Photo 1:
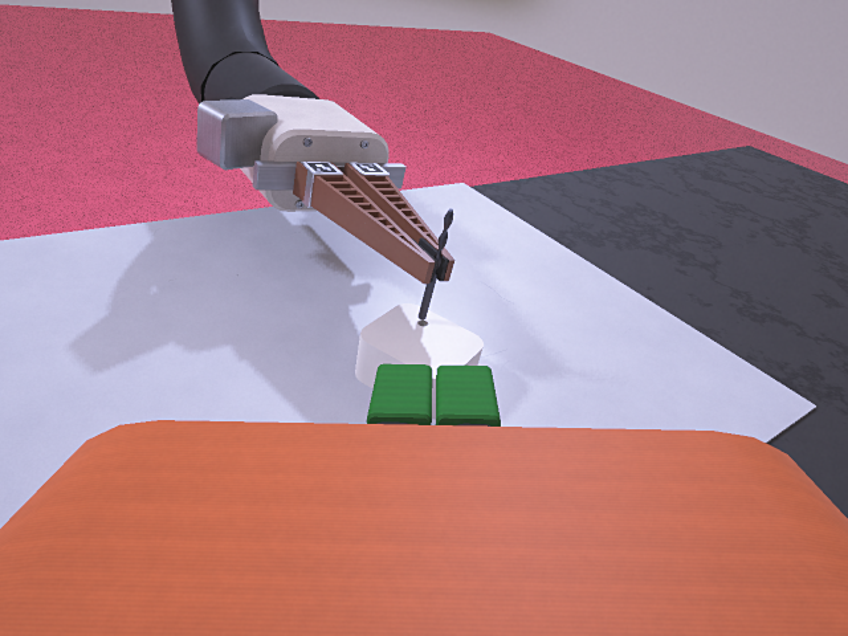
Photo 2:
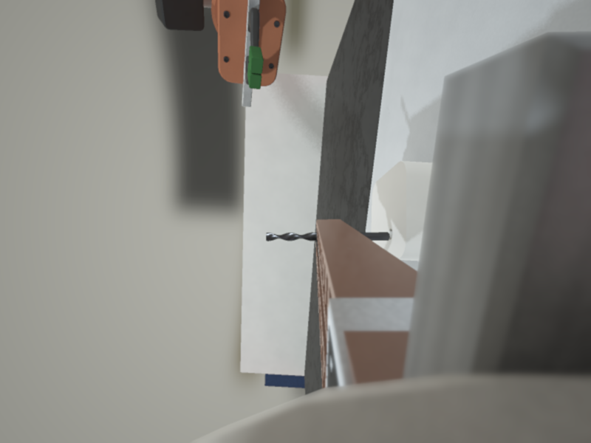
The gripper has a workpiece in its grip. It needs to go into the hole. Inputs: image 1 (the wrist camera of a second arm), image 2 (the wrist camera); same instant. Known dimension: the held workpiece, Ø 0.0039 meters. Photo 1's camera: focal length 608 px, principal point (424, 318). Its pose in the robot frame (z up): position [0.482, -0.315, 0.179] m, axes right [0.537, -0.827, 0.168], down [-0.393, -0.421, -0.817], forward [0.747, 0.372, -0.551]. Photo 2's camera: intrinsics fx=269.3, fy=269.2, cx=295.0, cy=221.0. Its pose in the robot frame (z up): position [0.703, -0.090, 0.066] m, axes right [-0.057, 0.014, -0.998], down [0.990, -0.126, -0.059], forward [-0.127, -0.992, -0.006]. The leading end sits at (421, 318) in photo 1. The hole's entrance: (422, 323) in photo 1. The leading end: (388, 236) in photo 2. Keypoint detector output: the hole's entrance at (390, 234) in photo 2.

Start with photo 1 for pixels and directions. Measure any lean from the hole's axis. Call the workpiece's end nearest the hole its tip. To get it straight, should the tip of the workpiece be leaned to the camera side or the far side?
Lean it 2.4° to the far side.
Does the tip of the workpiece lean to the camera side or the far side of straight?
It leans to the camera side, by 2.4°.
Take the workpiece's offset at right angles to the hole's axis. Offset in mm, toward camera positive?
-2 mm
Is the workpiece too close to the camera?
No.
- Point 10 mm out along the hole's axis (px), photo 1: (426, 305)
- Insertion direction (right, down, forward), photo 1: [-0.17, 0.82, 0.55]
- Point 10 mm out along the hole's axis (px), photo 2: (368, 232)
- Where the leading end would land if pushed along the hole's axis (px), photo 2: (391, 236)
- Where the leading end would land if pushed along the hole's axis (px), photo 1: (421, 320)
